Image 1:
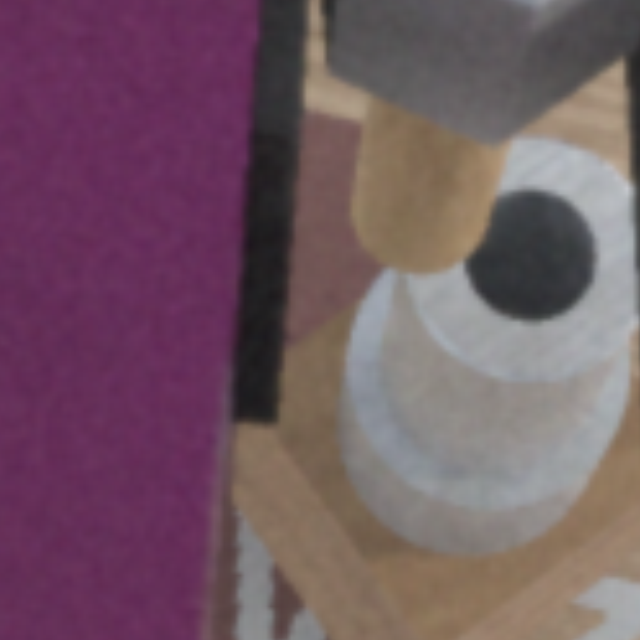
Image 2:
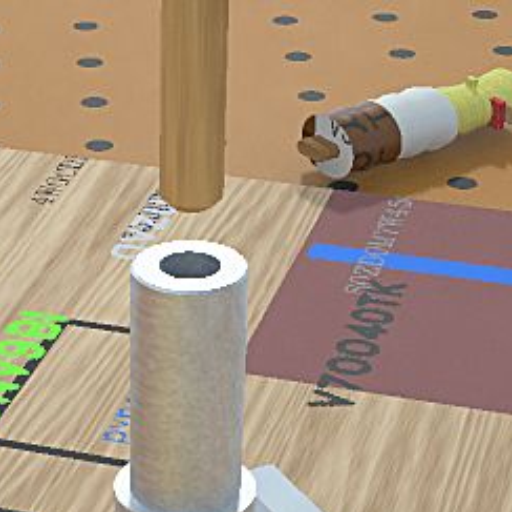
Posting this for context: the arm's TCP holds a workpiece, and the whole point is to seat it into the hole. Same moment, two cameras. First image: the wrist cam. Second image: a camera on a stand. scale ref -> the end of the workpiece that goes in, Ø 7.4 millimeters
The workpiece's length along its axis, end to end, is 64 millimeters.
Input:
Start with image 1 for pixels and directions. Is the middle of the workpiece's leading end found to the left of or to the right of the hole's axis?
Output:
Left

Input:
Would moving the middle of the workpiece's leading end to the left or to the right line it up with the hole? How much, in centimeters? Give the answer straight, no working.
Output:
0.7 cm right

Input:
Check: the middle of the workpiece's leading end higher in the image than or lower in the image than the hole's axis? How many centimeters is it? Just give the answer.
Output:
0.0 cm

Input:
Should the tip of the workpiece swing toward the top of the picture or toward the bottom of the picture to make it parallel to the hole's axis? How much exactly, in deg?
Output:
0 degrees

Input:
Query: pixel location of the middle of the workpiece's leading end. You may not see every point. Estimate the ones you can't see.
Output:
[418, 212]

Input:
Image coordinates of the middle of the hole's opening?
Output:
[530, 255]

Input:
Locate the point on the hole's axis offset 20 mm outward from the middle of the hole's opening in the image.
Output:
[562, 168]

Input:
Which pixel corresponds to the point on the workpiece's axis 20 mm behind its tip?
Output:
[441, 114]

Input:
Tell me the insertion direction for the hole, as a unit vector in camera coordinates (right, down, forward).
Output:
[-0.07, 0.38, 0.92]

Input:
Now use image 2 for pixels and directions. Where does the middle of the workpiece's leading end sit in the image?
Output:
[191, 203]

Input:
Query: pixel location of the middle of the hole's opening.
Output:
[190, 265]

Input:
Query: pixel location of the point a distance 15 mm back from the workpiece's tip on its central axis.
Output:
[193, 80]

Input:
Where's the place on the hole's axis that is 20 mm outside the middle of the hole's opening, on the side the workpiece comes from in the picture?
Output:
[193, 109]

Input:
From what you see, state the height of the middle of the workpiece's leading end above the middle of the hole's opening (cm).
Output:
1.1

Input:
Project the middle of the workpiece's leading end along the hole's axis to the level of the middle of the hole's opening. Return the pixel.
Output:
[189, 291]

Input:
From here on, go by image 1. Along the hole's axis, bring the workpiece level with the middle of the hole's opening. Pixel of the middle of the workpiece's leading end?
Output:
[407, 259]
